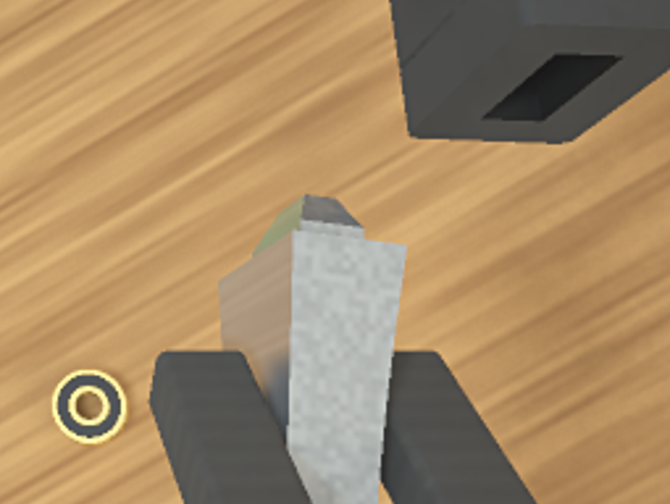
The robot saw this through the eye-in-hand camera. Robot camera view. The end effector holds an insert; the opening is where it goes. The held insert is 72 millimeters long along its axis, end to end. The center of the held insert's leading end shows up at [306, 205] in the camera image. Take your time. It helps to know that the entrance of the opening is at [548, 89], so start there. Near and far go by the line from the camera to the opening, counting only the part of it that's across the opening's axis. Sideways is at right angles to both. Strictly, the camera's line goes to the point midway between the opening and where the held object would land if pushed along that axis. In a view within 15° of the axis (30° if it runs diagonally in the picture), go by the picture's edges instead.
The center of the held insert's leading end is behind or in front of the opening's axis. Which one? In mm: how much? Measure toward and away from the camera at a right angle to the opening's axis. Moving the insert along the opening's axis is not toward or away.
behind, 0.8 mm
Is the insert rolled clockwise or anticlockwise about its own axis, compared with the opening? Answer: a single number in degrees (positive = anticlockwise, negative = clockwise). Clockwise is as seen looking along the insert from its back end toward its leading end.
0
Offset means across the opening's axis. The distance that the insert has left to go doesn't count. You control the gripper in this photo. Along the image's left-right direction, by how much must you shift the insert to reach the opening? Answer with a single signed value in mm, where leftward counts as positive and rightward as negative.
-24.4 mm
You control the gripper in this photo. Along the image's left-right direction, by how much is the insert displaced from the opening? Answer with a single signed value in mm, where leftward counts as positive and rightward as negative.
+24.4 mm
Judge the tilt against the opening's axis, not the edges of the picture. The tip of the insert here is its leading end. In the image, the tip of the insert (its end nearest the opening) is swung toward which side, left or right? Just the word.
right
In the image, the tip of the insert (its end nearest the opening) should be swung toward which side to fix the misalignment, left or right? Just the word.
left
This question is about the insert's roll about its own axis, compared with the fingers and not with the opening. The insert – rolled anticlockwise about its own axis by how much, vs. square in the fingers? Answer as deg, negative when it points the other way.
1
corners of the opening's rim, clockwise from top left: [479, 119], [555, 53], [625, 56], [542, 121]
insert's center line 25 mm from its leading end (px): [298, 439]
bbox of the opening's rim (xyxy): [479, 53, 625, 121]
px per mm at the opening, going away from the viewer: 3.9
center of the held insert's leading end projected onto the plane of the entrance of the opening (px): [298, 125]
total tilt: 8 degrees
